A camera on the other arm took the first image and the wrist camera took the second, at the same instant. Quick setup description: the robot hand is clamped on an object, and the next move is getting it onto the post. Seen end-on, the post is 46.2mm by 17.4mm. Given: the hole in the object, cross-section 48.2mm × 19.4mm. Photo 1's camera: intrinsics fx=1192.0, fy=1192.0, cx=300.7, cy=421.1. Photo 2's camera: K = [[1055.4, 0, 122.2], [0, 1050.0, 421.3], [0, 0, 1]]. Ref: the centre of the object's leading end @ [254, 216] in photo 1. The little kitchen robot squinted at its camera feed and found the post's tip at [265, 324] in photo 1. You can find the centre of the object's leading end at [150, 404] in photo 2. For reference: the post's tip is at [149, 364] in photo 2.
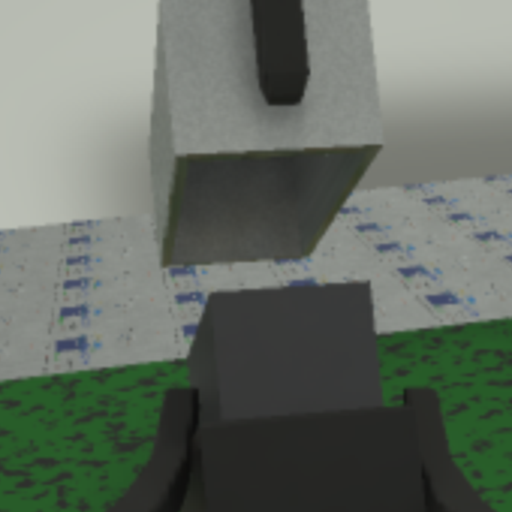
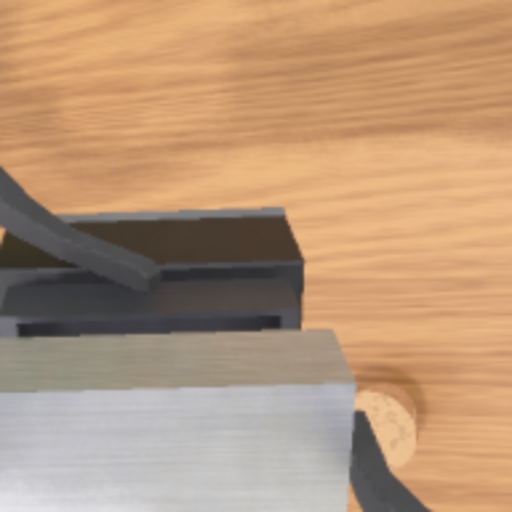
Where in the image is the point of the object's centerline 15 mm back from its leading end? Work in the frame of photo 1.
[243, 102]
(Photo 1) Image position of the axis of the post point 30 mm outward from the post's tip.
[242, 94]
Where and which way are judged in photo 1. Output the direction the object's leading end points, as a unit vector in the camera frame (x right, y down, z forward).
[0.10, 0.99, -0.08]
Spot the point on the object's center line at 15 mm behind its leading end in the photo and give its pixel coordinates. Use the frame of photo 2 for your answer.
[152, 455]
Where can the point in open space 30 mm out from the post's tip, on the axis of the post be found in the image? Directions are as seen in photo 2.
[152, 459]
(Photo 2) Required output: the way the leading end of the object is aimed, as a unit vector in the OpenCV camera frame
[0.01, -0.46, 0.89]
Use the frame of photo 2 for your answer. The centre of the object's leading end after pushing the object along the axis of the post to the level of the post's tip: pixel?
[149, 364]
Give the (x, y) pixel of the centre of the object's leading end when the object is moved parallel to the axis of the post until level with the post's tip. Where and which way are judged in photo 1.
[265, 324]
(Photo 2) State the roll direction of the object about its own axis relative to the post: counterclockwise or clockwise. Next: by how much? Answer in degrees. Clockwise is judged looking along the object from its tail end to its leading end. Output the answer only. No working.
0°
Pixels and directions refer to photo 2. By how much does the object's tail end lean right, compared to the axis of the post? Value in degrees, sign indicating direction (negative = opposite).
0
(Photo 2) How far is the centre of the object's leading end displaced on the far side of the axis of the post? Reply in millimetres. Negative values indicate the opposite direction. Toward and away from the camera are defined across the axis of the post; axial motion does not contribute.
0
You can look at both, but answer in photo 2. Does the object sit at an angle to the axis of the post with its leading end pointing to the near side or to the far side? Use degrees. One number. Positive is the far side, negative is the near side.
0
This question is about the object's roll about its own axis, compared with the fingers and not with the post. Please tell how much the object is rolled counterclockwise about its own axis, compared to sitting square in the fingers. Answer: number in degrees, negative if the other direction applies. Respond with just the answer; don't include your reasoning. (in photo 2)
0
